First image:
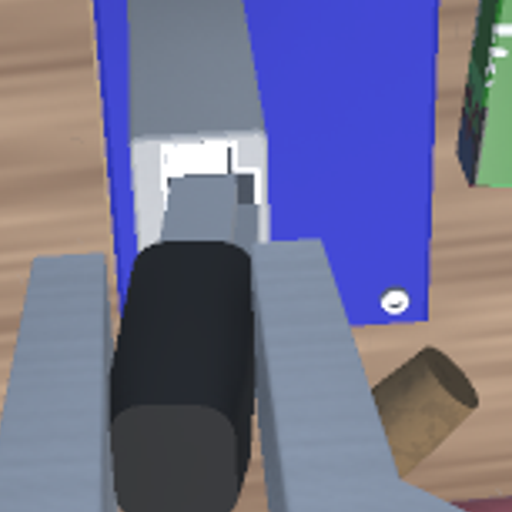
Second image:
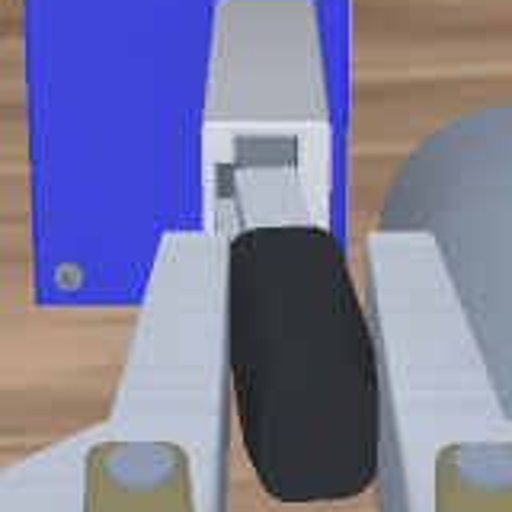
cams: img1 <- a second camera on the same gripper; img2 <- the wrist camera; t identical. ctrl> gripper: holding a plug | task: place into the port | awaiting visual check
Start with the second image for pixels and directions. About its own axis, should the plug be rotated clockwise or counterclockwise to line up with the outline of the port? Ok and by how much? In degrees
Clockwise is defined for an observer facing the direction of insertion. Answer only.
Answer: 0°

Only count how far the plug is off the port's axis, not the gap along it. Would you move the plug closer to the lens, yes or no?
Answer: Yes

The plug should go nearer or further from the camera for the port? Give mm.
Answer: Nearer, 0.7 mm.

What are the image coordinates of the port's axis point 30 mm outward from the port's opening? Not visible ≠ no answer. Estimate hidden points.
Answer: (267, 314)

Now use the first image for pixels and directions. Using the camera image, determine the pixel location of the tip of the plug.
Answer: (206, 223)

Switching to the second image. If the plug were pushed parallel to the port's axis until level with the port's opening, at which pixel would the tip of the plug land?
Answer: (264, 191)

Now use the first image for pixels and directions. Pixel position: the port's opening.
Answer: (201, 196)

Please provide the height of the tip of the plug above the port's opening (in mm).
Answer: 6.7

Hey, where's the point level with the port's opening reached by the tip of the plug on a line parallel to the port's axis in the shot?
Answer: (203, 190)

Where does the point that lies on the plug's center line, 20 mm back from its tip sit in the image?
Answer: (192, 330)

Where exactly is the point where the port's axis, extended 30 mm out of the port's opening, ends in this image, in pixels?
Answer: (216, 368)

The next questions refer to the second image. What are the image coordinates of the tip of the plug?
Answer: (264, 215)

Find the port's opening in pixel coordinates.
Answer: (266, 185)

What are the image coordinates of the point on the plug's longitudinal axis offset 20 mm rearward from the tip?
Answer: (288, 314)

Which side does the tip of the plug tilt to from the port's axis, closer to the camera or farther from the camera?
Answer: Closer

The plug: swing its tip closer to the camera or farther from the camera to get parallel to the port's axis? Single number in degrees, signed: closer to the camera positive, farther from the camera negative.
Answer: -3
